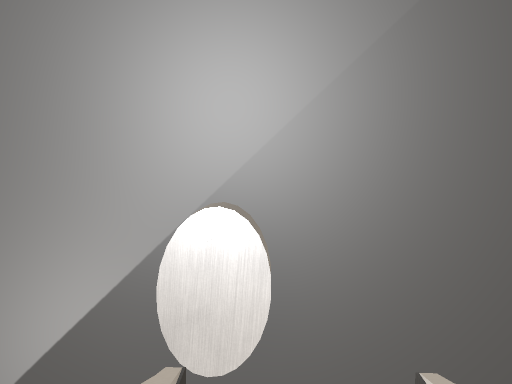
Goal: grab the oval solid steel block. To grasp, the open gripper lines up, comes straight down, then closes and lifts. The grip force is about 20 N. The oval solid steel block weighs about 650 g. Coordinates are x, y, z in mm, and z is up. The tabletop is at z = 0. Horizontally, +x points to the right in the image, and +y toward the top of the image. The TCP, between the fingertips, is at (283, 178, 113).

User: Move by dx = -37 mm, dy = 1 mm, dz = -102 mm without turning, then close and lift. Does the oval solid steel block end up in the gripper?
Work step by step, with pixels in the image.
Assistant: Open fingertips: (146, 282) and (278, 285)
Their height above the table: 11 mm
Way in: clear.
The fingers overlap it by 12 mm from their tips.
Width at the pads: 54 mm
Once gripped, the pads press on it head-on.
Weight: about 650 g
Center of mass: (216, 286), 1 mm horizontally from the middle of where it's gripped
The pads can hold that.
Answer: Yes.

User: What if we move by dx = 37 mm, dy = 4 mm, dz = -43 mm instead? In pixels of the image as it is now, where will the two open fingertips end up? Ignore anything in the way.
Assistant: (304, 317) and (481, 321)
